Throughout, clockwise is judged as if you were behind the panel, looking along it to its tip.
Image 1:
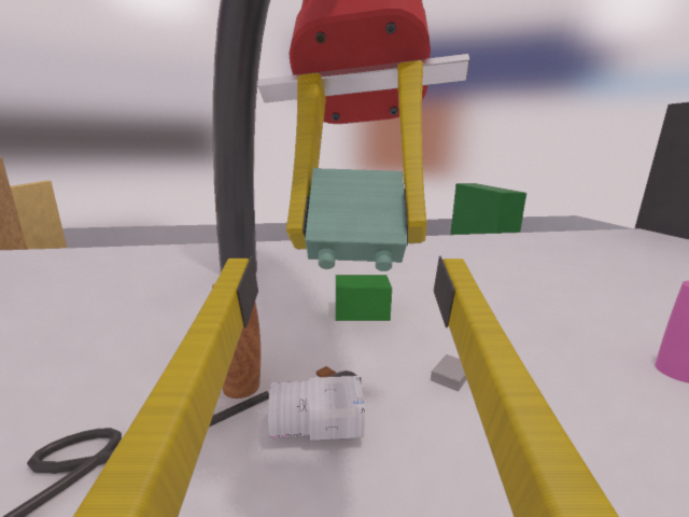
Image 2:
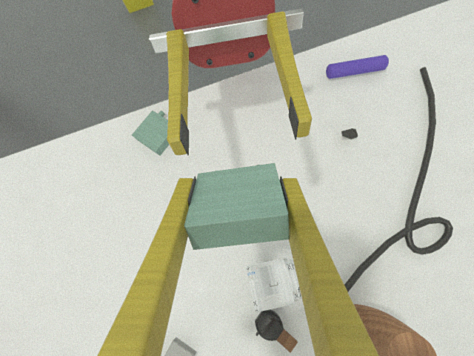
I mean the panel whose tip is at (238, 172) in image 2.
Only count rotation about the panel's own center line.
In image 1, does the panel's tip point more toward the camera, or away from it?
Toward
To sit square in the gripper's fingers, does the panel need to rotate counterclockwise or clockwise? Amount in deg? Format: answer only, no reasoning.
9° clockwise
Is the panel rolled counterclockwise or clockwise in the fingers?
Counterclockwise
